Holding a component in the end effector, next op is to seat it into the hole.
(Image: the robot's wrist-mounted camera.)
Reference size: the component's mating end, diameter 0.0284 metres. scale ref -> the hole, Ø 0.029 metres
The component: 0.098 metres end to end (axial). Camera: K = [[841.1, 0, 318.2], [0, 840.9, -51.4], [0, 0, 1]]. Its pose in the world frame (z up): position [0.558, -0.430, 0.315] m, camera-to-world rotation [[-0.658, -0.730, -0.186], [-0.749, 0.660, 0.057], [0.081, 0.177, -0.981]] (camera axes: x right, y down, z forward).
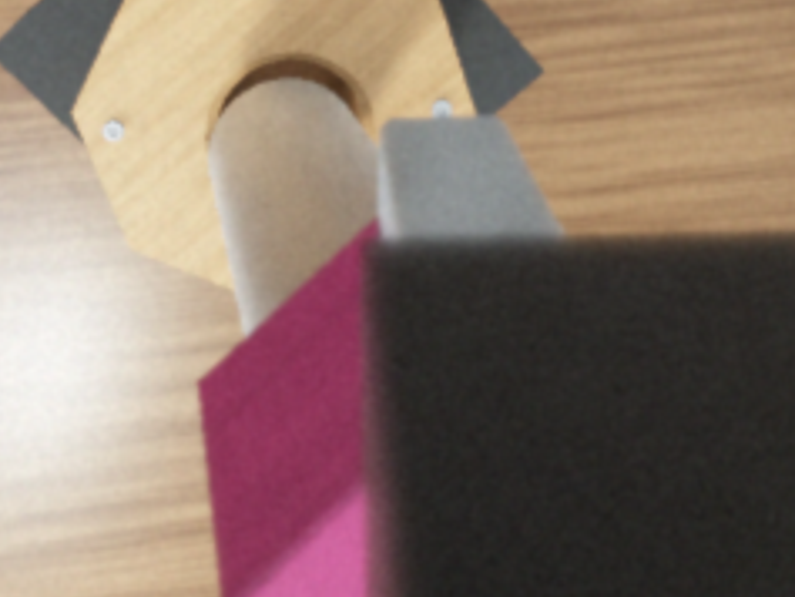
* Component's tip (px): (285, 153)
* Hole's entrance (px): (290, 134)
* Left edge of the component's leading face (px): (208, 166)
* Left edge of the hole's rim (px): (216, 143)
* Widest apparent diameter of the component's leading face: 155 px
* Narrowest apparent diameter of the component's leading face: 142 px
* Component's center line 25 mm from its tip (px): (312, 212)
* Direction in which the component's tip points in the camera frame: [-0.21, -0.13, 0.97]
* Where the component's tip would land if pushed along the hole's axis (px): (283, 135)

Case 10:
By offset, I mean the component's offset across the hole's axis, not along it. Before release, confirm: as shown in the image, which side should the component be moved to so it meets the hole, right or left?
Right

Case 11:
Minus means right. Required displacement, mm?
-1.5 mm

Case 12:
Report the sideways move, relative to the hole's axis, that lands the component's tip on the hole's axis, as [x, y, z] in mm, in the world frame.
[-0.7, -1.3, 0.0]

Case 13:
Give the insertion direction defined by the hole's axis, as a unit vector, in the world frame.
[0.00, 0.00, -1.00]

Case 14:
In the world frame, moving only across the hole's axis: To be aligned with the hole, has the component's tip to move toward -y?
Yes

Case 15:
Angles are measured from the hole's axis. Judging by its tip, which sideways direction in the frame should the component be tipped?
Right

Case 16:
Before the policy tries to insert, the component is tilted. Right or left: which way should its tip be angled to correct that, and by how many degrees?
Right, 8 degrees
